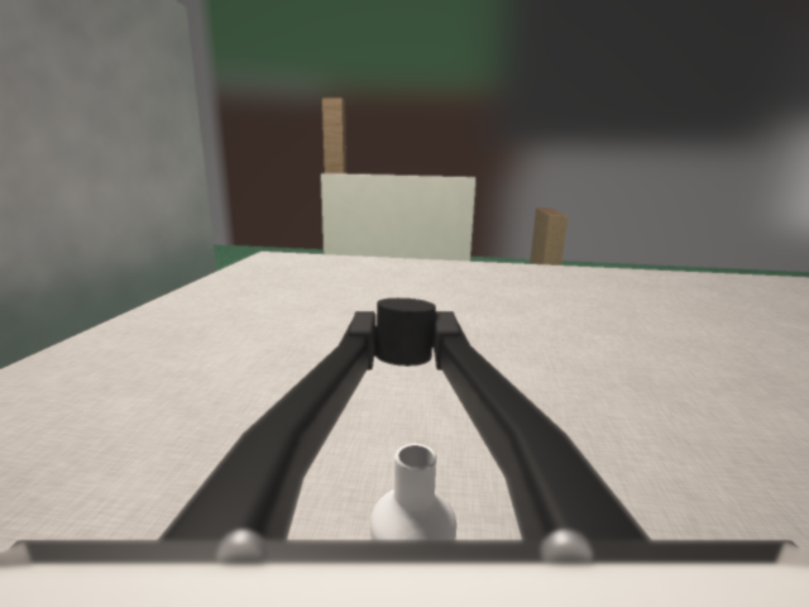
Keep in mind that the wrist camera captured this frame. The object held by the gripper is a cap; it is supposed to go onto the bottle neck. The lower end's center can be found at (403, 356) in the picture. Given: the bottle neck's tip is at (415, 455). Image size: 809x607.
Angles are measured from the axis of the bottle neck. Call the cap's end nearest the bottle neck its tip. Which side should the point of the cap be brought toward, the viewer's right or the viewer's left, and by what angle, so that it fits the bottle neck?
The viewer's right, 2°
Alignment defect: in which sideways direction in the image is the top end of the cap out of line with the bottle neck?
Right
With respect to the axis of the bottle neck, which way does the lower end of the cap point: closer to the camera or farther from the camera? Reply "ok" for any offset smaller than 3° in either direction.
Closer
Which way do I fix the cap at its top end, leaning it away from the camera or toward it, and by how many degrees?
Toward the camera, 5°
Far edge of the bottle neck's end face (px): (415, 443)
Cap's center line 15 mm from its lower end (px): (406, 306)
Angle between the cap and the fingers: 98°
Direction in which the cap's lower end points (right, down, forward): [-0.07, 0.97, 0.22]
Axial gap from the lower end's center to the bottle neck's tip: 34.7 mm
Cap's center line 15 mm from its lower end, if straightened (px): (404, 307)
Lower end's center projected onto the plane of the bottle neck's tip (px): (400, 455)
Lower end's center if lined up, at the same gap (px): (419, 356)
